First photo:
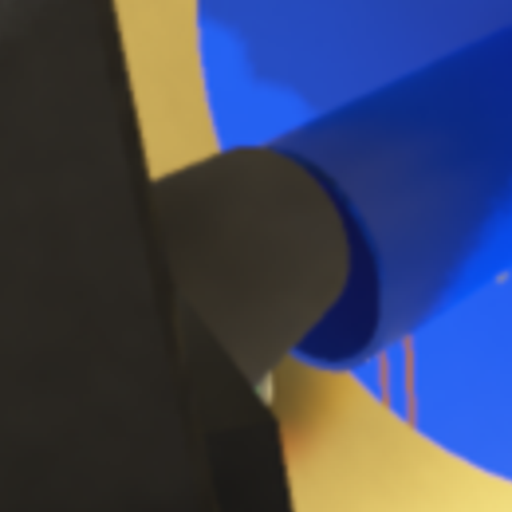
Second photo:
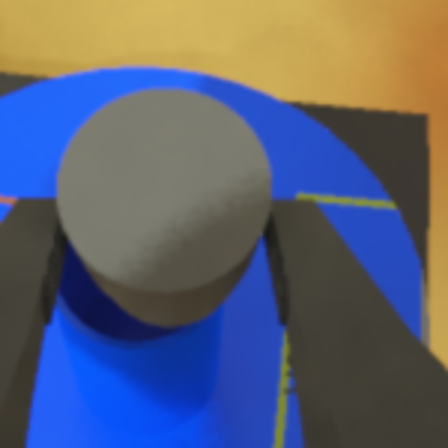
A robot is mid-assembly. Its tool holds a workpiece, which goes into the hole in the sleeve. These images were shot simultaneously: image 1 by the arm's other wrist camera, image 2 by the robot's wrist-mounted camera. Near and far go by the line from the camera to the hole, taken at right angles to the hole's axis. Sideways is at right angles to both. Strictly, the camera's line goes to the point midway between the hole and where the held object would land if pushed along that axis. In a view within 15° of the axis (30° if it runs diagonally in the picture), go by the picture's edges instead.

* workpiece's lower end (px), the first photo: (268, 233)
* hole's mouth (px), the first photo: (298, 261)
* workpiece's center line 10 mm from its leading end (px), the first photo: (220, 268)
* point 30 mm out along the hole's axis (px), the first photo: (115, 361)
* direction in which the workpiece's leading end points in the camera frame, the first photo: [0.63, -0.33, 0.70]
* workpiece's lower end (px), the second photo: (170, 258)
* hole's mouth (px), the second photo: (136, 265)
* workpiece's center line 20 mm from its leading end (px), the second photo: (167, 225)
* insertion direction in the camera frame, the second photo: [0.00, 0.61, 0.80]
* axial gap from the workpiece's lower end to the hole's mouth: 5 mm
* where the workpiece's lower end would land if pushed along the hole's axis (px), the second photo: (170, 269)
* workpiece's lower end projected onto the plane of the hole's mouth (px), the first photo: (294, 220)
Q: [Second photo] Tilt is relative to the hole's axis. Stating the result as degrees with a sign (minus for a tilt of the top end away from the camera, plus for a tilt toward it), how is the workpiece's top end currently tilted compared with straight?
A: +10°
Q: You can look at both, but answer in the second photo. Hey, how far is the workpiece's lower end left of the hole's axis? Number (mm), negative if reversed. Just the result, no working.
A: -6
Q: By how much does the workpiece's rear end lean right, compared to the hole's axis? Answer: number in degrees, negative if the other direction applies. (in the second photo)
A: -1
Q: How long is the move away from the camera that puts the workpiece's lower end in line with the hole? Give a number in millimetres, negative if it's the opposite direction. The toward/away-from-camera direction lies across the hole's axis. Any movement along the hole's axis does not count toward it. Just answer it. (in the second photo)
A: 1
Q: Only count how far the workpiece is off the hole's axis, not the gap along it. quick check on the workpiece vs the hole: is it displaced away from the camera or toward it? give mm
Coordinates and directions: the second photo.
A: toward the camera, 1 mm
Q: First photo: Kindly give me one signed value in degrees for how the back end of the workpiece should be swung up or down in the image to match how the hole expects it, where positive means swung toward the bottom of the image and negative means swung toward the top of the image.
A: -5°
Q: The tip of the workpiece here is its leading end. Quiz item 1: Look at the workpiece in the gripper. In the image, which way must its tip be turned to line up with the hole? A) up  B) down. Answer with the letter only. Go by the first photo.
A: B
